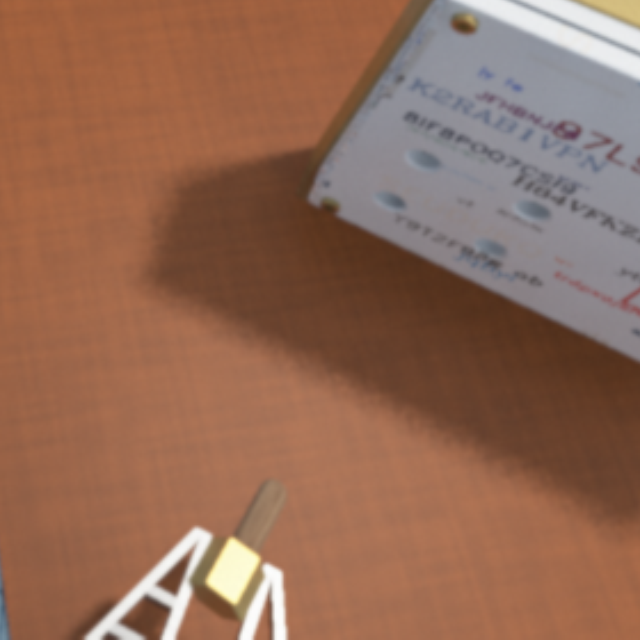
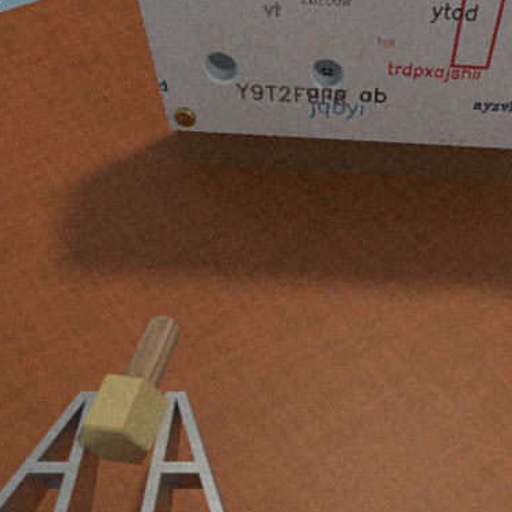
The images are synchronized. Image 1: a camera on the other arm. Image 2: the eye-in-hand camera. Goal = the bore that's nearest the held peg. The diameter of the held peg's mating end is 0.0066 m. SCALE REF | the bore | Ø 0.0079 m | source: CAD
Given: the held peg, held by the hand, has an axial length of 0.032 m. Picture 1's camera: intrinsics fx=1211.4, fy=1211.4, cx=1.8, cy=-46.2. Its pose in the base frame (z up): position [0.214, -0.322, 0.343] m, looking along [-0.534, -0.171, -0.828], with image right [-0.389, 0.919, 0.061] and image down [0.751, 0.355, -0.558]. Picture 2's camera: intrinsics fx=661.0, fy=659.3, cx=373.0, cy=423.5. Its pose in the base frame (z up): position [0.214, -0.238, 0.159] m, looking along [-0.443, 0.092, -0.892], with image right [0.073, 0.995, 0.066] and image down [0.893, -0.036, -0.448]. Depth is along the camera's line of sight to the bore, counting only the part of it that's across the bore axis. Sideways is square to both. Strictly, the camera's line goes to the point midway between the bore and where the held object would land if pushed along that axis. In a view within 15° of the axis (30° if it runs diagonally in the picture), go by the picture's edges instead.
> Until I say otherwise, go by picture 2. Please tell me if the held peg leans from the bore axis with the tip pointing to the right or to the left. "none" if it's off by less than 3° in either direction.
right
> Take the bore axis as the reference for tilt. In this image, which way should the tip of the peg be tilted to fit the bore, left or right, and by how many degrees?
Left, 11 degrees
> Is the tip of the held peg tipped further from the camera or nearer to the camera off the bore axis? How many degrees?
4° further
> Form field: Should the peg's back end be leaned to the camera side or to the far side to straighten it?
The back end should be leaned 4° to the far side.
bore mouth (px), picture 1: (389,201)
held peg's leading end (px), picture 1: (278,482)
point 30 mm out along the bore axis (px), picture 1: (355,298)
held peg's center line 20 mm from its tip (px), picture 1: (239,556)
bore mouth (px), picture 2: (220,68)
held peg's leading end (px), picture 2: (168,320)
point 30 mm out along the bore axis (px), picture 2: (208,148)
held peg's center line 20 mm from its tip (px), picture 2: (134,396)
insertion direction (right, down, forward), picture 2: [0.00, -0.89, 0.45]
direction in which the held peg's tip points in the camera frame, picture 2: [0.15, -0.82, 0.55]
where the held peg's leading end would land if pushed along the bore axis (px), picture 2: (211,67)
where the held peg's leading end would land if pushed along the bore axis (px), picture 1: (380,197)
